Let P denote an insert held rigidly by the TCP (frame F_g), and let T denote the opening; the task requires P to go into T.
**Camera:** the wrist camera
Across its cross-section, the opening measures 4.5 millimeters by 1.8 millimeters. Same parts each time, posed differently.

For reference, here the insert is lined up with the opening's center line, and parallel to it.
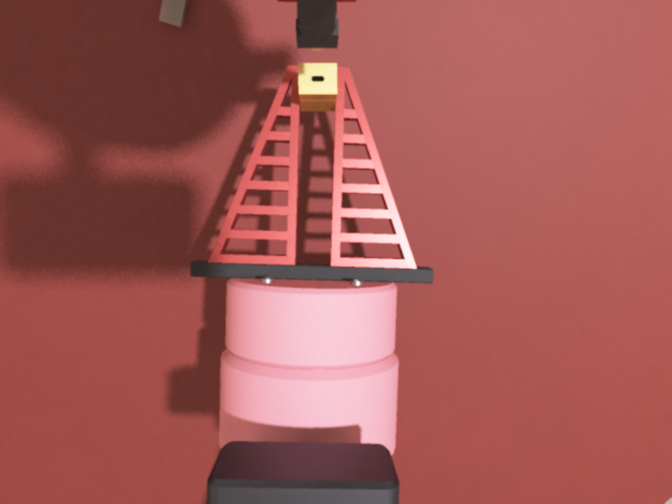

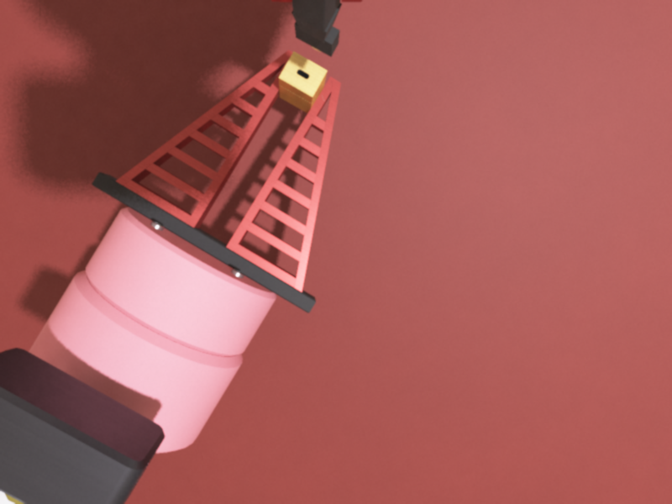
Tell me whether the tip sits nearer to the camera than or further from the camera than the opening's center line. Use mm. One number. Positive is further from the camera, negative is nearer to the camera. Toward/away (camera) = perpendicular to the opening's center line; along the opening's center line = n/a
-1.1
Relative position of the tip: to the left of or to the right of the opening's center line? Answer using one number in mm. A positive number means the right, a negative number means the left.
3.8
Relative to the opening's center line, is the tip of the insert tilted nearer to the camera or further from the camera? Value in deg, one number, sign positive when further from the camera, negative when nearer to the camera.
1

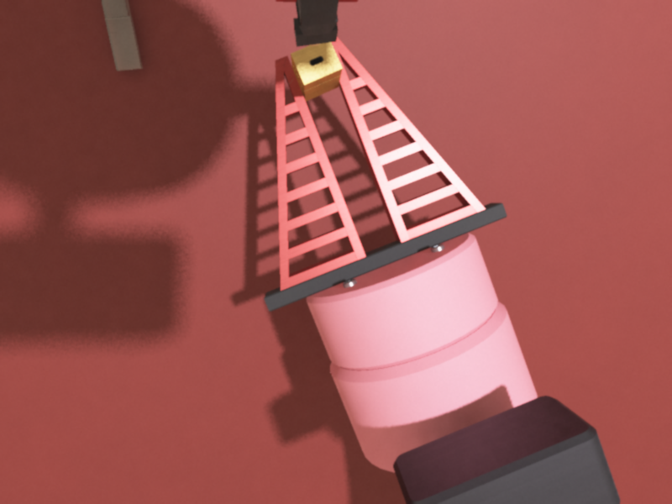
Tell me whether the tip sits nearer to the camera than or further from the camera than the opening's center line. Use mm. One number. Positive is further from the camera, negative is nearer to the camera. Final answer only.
1.4
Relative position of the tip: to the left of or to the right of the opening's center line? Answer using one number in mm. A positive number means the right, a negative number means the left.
-0.7
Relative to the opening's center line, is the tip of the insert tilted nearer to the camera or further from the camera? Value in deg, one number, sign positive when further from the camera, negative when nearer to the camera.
0

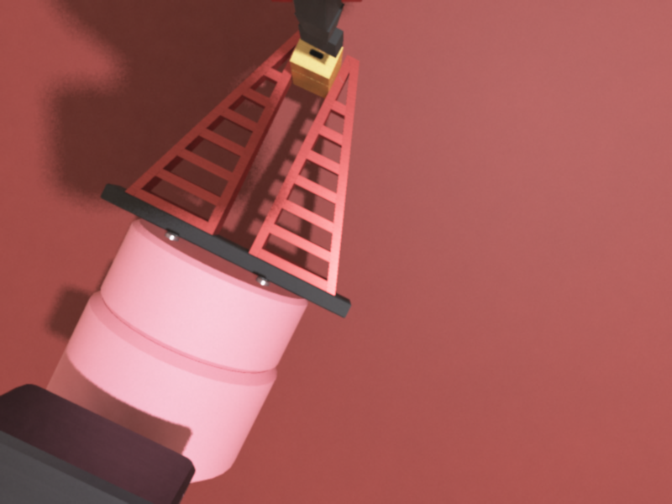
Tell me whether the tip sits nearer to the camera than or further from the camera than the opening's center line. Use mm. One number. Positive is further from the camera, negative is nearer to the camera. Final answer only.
-1.7
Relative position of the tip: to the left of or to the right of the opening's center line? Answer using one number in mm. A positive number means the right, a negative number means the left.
1.9
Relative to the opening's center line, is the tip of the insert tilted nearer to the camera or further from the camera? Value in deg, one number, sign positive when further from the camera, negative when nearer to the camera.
-1

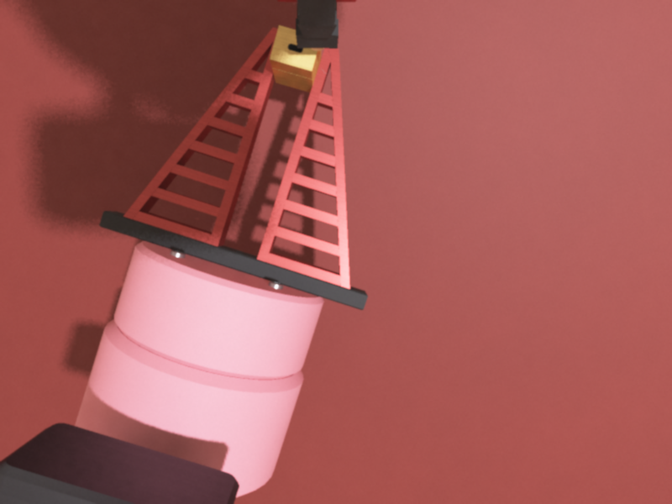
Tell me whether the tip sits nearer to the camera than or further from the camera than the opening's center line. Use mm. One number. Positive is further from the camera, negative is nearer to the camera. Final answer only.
-2.2
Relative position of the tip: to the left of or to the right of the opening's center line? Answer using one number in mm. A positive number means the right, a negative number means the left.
7.0
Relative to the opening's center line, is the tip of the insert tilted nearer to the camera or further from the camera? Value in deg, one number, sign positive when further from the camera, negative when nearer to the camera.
0

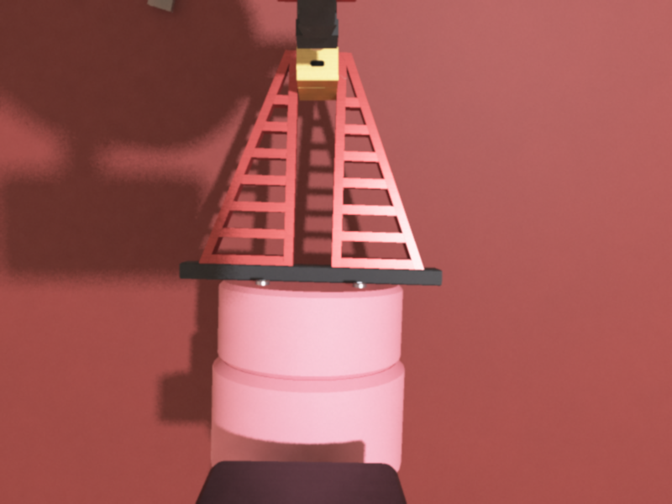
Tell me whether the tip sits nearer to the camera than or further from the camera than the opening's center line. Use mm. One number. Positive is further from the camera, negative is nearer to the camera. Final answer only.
-0.1
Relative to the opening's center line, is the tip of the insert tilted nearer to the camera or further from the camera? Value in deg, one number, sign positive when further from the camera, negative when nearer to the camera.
0
